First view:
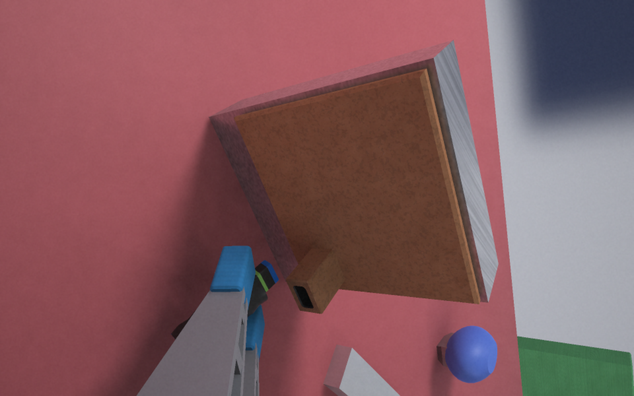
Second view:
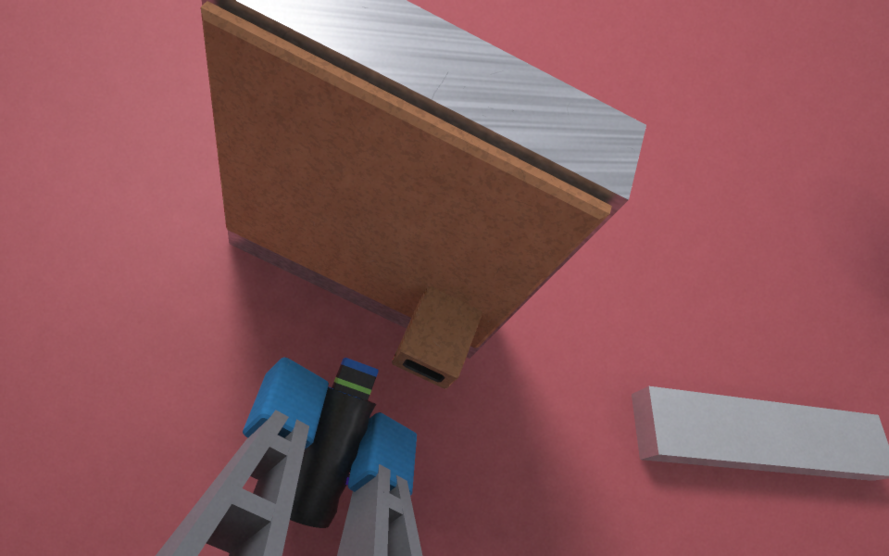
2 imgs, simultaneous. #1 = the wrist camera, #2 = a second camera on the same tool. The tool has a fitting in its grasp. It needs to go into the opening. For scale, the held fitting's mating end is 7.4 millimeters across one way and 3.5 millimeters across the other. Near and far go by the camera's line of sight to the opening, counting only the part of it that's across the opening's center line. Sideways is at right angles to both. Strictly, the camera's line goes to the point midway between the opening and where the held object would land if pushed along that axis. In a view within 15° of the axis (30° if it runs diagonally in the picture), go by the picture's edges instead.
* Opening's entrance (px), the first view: (303, 297)
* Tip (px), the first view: (271, 269)
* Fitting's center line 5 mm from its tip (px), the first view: (259, 281)
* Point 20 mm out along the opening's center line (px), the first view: (264, 348)
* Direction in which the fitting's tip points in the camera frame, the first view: [0.68, -0.57, 0.46]
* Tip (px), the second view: (361, 363)
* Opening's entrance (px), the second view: (423, 371)
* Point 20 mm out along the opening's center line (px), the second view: (383, 466)
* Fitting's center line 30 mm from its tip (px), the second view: (305, 510)
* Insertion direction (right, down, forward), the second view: [0.34, -0.78, 0.52]
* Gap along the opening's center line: 2 mm
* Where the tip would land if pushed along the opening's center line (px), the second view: (366, 353)
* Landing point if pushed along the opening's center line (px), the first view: (276, 264)

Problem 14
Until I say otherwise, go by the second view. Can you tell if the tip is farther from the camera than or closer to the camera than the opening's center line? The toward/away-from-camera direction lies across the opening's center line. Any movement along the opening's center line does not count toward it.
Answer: Farther

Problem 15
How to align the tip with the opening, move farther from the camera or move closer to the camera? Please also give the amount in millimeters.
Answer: Closer, 4 mm

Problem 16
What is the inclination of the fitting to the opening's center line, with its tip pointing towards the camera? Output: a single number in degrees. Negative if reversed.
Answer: 18.0

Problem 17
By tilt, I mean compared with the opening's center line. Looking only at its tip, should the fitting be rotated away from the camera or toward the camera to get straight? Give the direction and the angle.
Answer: Away from the camera, 18.0°

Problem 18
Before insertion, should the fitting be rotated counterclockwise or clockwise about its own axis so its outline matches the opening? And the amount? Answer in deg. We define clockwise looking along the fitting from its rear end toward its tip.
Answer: Counterclockwise, 10.2°

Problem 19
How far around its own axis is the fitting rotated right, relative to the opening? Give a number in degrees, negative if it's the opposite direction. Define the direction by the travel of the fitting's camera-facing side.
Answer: 10.2

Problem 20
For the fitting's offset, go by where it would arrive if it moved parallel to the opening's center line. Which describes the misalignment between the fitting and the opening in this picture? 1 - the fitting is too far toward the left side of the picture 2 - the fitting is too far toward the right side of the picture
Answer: 1

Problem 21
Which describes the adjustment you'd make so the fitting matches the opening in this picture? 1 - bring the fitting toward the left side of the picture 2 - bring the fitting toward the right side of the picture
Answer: 2

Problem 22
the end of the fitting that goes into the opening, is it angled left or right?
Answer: left

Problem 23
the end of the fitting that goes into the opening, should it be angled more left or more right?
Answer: right

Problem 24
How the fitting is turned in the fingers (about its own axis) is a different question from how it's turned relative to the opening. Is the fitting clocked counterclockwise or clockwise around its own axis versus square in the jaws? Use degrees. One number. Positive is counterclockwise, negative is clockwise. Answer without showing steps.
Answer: 9.1
